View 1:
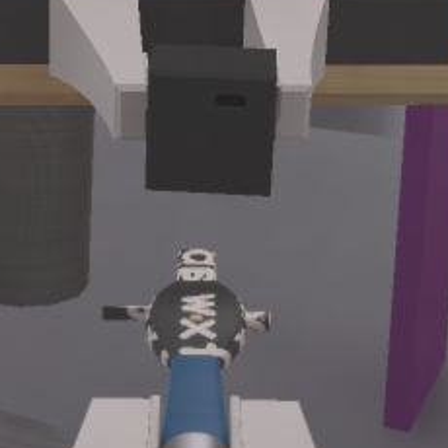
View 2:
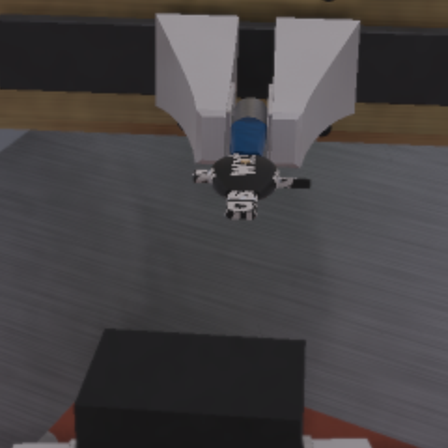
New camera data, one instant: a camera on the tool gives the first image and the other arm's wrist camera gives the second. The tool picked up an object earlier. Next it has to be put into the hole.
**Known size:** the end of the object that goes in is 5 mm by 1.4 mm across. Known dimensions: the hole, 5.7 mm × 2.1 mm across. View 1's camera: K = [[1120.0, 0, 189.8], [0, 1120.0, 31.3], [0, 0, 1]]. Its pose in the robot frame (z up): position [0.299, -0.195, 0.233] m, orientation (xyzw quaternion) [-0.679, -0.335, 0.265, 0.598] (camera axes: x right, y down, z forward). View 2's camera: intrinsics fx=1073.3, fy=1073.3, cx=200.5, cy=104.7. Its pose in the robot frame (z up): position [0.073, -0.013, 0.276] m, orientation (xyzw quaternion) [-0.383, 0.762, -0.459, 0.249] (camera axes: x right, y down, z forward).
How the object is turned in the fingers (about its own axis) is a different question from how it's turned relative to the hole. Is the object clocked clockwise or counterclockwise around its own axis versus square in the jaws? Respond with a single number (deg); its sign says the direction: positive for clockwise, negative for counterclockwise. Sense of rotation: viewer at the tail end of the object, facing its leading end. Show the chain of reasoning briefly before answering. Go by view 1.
Across its leading end, its midline runs from (178, 253) to (215, 254)
Square in the fingers, that would run from (178, 253) to (215, 254)
So it's rolled about 0°
Answer: 0
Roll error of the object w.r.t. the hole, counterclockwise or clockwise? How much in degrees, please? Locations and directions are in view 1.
1° counterclockwise
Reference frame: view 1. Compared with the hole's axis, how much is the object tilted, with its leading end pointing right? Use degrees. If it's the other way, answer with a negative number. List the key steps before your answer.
Leading end at (197, 254)
30 mm back along its center line: (195, 389)
If it were straight, that would be at (182, 385)
The difference has a component of 13.6 px right
At about 9.16 px/mm, that's 13.6 / 9.16 = 1.5 mm
Its tail end leans asin(1.5 / 30) = 3° that way, so its leading end points left
Answer: -3
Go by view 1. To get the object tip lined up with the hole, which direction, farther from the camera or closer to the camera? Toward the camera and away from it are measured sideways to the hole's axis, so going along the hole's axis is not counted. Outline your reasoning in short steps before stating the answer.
View 1: leading end at (197, 254), hole at (230, 101)
View 2: leading end at (240, 215), hole at (176, 366)
Let g be the gap along the axis, d the offset away from view 1's camera, and s the offset to the right in view 1
s ≈ -2.9 mm
In view 1 it looks 20.8 mm out along the axis: 0.35 g + 0.94 d + 0.02 s = 20.8
In view 2 it looks 25.4 mm out along the axis: 0.55 g - 0.8 d - 0.24 s = 25.4
Solving: g = 50.1 mm, d = 3.5 mm
Answer: Closer
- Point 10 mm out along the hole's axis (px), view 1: (228, 122)
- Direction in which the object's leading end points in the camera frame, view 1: [0.01, -0.31, 0.95]
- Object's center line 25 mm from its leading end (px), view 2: (246, 160)
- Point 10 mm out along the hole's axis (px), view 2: (187, 322)
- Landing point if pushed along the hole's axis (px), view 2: (202, 393)
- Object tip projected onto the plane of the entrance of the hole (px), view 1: (212, 118)
